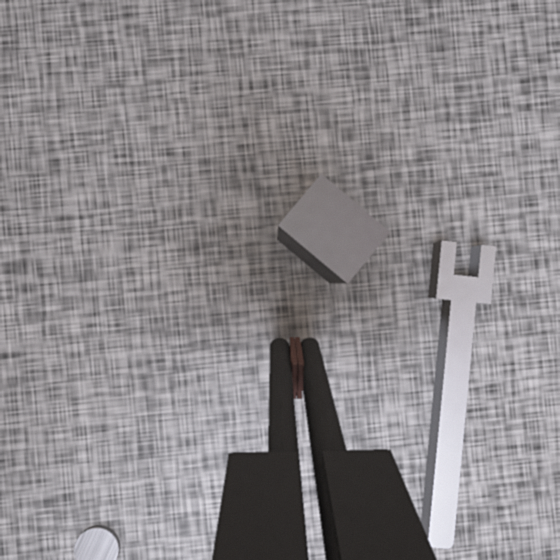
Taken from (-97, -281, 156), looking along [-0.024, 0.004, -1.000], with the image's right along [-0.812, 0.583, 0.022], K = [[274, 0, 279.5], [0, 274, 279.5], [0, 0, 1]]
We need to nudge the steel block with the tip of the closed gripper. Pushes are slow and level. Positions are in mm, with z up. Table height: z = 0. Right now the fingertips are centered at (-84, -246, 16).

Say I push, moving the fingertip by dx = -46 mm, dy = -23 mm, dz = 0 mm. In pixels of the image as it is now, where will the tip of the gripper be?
(339, 264)

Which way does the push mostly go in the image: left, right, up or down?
up

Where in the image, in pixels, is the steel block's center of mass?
(325, 236)

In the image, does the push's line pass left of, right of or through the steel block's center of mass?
Right of it

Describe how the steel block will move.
It slides, and turns counterclockwise by about 35° (seen from above).

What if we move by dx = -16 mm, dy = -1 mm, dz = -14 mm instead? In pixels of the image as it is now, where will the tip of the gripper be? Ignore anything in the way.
(313, 328)
